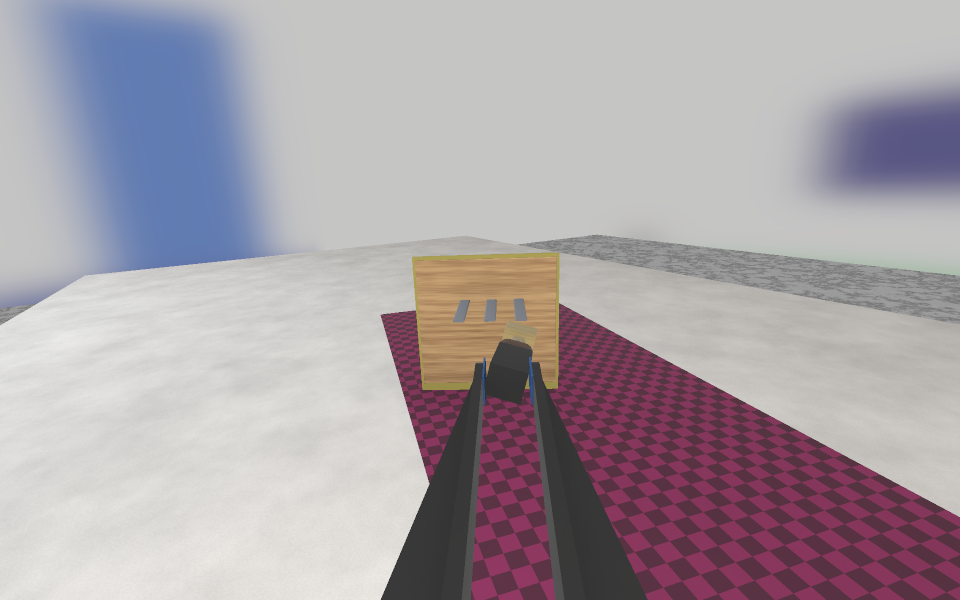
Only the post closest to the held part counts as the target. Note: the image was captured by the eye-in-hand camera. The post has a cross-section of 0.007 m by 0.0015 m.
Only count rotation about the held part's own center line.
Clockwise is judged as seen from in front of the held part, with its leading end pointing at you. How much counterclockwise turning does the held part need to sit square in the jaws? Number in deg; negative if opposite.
-15
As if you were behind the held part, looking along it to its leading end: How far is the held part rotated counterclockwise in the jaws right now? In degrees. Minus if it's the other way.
-15
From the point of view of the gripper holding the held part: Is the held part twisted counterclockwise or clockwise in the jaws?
Clockwise
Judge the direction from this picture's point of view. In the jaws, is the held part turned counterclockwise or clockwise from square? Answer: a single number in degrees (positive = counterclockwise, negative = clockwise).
-15
